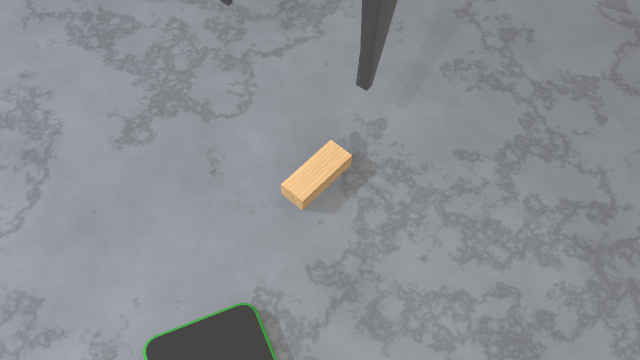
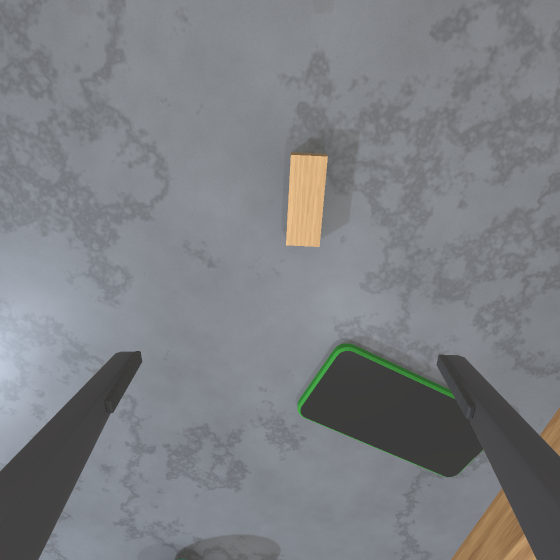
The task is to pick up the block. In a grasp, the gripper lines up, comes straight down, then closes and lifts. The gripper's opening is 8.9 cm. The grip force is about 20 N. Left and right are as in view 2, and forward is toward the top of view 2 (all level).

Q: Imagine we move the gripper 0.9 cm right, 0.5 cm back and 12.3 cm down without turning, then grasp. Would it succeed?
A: No

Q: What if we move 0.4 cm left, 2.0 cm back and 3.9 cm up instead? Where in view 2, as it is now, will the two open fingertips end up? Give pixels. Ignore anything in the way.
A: (80, 525) and (464, 533)

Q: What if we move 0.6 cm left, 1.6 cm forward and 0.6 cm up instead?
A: (102, 320) and (430, 324)

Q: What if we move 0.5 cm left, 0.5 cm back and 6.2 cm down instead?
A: (179, 284) and (376, 285)

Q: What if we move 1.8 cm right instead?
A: (202, 356) and (499, 360)
